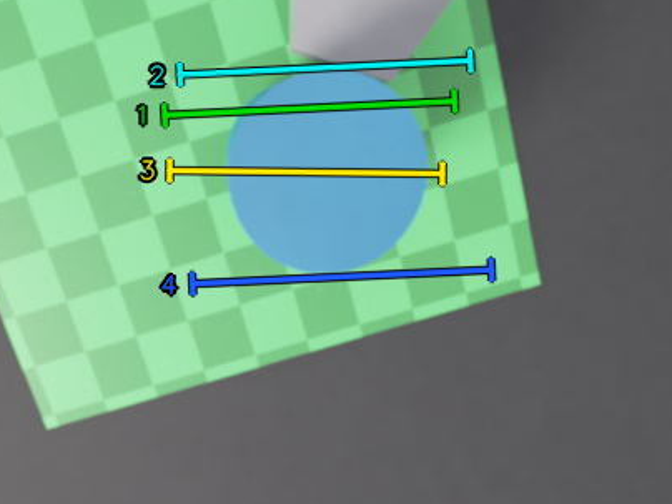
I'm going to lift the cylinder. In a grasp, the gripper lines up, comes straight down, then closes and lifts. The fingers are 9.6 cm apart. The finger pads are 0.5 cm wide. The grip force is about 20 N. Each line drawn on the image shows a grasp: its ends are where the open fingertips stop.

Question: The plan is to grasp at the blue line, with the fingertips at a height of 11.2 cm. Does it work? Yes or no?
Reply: No
